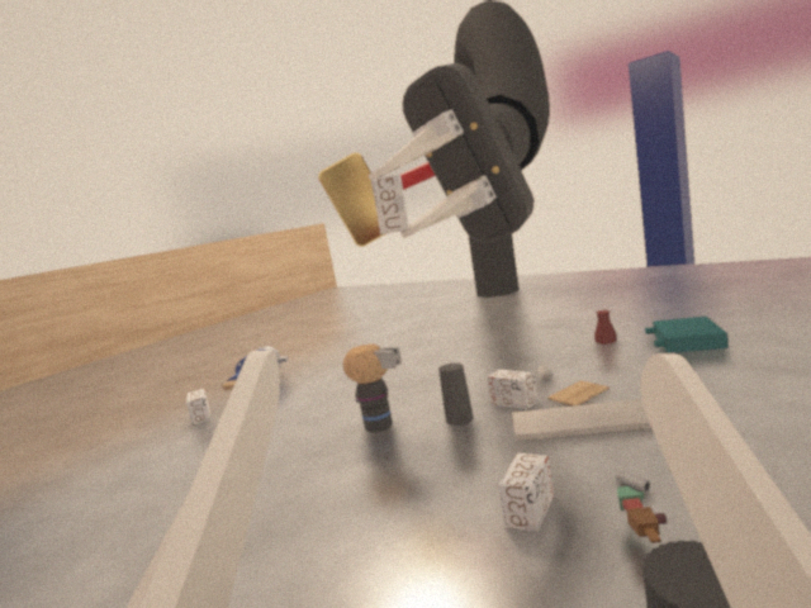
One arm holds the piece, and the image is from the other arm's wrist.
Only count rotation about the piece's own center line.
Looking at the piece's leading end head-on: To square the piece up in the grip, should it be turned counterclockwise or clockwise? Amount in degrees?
19° counterclockwise

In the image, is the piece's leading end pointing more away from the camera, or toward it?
toward

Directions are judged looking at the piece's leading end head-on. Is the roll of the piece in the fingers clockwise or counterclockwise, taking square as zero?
clockwise

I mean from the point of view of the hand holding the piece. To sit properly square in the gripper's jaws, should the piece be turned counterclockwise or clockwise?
clockwise

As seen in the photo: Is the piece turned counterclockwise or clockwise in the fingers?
clockwise
